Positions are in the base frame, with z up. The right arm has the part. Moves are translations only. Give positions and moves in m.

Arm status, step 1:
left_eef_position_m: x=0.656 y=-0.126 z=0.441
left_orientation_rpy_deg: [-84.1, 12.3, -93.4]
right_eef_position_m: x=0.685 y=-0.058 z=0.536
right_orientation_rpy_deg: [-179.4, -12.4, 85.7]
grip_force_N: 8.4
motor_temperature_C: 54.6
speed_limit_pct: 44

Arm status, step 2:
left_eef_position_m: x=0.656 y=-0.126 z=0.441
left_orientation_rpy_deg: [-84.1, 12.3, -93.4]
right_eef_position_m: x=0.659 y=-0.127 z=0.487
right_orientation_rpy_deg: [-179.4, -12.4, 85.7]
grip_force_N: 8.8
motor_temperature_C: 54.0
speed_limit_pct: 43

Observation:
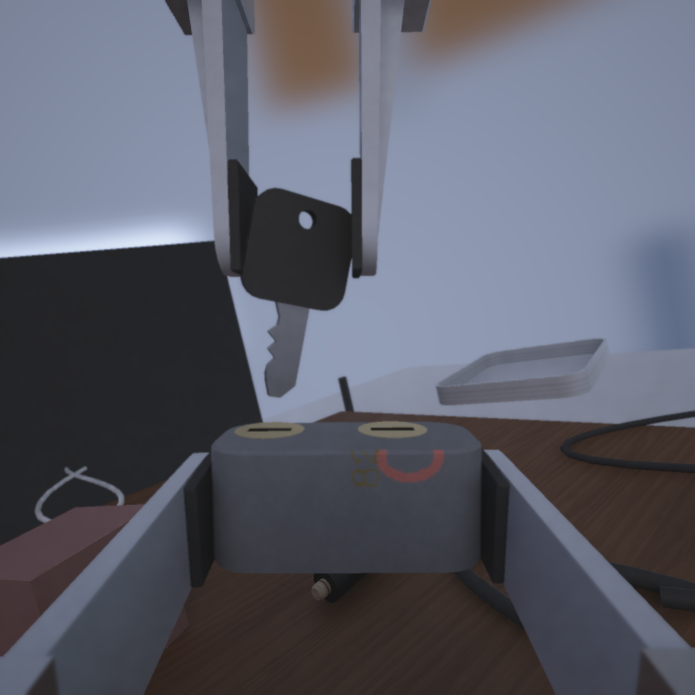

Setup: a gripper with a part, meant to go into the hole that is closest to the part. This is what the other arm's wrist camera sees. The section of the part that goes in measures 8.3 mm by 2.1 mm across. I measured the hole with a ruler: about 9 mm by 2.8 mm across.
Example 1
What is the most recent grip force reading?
8.8 N
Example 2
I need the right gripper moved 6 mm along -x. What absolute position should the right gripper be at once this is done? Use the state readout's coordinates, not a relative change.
x=0.653 y=-0.127 z=0.487
